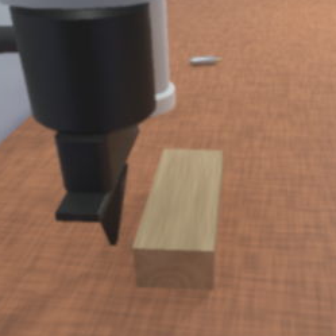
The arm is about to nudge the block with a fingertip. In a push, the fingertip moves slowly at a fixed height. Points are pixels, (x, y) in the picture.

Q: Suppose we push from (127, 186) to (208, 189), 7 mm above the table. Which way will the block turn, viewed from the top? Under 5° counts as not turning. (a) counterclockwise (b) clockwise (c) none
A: b
